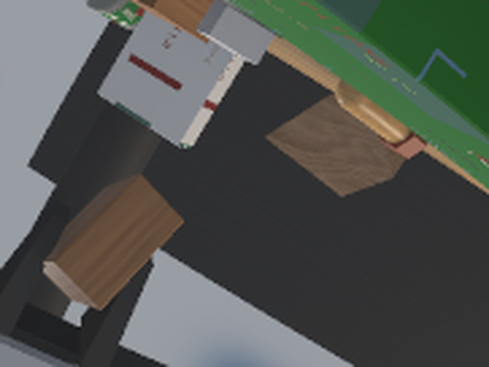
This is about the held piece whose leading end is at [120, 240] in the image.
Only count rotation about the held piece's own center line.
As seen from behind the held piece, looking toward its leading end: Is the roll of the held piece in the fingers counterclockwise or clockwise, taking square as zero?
Counterclockwise
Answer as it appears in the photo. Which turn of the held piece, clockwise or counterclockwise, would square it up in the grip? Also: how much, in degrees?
19 degrees counterclockwise
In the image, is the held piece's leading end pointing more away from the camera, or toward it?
Toward
